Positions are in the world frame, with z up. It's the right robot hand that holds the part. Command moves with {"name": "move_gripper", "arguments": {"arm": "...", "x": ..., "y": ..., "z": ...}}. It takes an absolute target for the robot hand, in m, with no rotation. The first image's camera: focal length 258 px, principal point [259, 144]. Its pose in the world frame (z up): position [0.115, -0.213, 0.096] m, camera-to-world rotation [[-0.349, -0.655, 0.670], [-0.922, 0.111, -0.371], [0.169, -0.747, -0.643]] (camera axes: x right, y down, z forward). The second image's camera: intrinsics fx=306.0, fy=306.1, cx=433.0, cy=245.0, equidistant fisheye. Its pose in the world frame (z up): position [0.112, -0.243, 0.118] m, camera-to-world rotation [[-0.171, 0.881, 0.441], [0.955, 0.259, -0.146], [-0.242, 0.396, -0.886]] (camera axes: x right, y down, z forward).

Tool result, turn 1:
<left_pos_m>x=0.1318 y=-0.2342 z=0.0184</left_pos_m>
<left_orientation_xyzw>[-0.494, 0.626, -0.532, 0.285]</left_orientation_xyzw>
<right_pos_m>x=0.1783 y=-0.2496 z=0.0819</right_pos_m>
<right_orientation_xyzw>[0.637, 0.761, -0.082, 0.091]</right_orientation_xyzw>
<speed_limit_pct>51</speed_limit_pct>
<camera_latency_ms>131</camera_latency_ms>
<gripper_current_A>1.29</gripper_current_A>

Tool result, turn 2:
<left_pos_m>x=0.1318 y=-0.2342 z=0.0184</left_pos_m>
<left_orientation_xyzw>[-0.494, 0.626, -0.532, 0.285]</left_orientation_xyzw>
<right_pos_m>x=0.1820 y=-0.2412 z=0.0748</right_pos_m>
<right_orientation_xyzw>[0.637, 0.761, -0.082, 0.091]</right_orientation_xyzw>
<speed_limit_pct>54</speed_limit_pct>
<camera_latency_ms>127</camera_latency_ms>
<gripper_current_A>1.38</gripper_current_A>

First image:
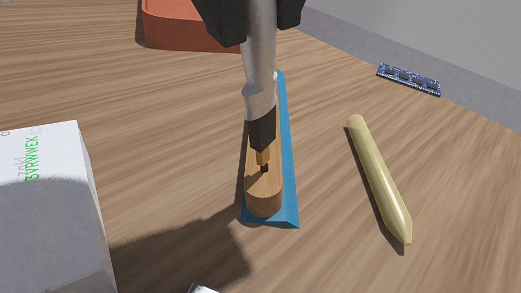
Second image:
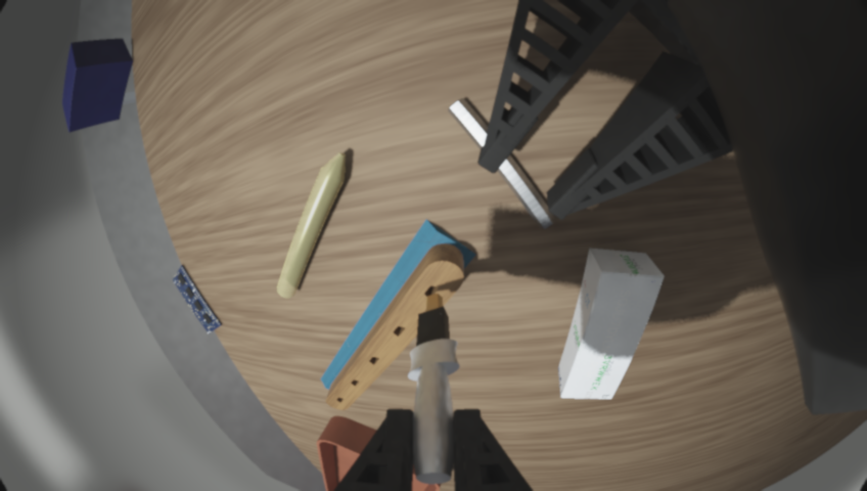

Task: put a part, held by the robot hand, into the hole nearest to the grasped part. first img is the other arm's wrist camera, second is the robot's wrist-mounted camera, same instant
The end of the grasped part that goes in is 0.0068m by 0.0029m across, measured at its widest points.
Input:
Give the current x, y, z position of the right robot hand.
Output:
x=0.1820 y=-0.2412 z=0.0748
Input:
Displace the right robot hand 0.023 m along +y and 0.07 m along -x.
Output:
{"name": "move_gripper", "arguments": {"arm": "right", "x": 0.1120, "y": -0.2182, "z": 0.0748}}
